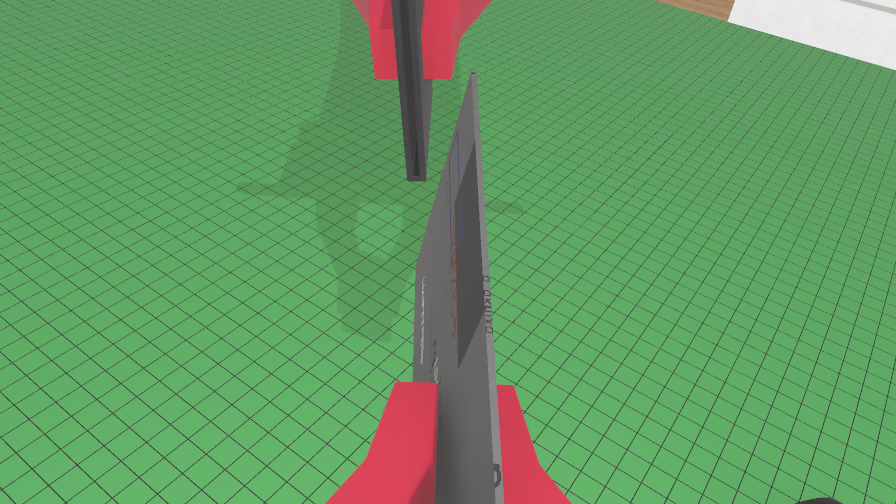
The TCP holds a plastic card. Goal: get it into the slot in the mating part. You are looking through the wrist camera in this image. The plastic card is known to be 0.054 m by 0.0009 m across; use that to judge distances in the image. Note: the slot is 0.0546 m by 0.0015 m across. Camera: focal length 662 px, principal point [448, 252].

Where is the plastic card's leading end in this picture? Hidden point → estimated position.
[441, 182]
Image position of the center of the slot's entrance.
[409, 86]
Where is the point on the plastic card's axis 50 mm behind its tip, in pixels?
[442, 410]
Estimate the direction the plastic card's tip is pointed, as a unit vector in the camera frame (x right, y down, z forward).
[-0.01, -0.76, 0.64]
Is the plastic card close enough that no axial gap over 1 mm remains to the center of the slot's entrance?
no
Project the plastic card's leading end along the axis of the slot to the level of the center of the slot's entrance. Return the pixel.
[445, 104]
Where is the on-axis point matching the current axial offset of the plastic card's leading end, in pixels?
[401, 164]
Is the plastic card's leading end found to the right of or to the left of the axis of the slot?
right
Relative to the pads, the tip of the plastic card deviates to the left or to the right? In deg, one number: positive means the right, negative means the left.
-2
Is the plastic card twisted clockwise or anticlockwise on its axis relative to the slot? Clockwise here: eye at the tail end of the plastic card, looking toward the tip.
clockwise
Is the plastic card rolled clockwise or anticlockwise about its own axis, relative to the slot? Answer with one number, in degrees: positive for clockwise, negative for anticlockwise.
13
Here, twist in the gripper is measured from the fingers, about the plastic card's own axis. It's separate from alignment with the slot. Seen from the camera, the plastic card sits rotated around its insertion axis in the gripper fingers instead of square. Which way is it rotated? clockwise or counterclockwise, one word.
clockwise
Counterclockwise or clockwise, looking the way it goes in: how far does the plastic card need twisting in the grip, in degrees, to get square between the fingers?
counterclockwise, 12 degrees
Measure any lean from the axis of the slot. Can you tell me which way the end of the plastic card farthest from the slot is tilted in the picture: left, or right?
Right
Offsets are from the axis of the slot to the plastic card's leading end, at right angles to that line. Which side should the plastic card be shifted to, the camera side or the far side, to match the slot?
The camera side, 3.9 mm.
